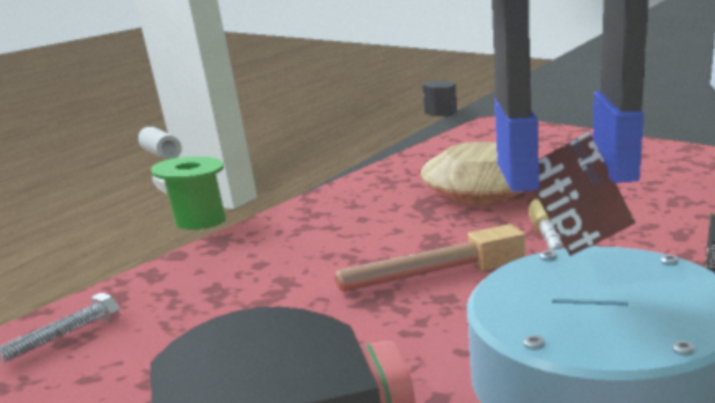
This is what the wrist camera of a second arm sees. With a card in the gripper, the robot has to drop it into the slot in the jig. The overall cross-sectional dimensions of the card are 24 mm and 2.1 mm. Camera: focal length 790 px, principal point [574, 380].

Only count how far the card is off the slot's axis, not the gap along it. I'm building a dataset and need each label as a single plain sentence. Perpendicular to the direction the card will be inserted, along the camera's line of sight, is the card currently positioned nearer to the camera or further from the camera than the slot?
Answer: It is positioned further from the camera.
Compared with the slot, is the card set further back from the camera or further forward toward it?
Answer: Further back
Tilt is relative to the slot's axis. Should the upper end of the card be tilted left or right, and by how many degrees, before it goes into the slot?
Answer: Right, 29.9 degrees
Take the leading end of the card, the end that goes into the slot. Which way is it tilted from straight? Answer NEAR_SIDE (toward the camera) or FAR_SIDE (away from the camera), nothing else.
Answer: NEAR_SIDE
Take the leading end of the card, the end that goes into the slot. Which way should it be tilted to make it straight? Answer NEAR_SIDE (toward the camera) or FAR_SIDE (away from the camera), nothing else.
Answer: FAR_SIDE
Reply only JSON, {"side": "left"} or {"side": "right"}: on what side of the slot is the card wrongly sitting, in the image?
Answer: {"side": "right"}
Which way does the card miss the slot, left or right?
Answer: right
